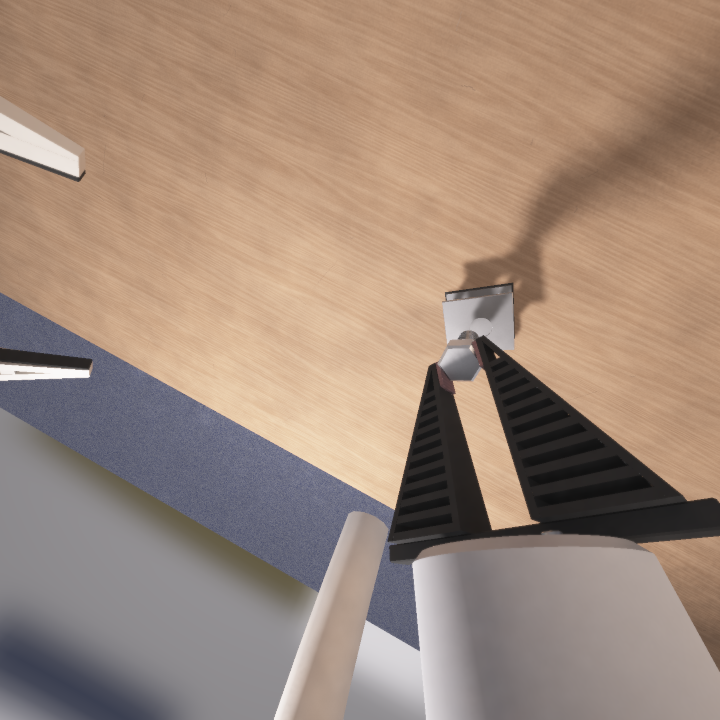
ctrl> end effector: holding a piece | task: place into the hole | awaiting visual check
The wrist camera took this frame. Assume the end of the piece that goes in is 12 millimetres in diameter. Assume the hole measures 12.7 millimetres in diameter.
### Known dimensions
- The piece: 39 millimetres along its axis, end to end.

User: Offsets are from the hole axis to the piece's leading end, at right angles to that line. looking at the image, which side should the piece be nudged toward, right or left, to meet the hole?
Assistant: right
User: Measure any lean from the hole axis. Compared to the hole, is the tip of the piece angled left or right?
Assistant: Right.
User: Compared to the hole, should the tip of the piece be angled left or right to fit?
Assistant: Left.
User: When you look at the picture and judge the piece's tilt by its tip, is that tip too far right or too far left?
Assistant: The tip is too far right.
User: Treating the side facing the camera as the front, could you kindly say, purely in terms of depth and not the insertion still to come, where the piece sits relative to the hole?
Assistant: Behind it
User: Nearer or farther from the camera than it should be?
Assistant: farther
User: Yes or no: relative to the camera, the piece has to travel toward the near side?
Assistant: Yes
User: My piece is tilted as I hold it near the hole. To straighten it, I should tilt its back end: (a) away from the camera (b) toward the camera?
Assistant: a
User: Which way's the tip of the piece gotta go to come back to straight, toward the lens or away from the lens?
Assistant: Toward
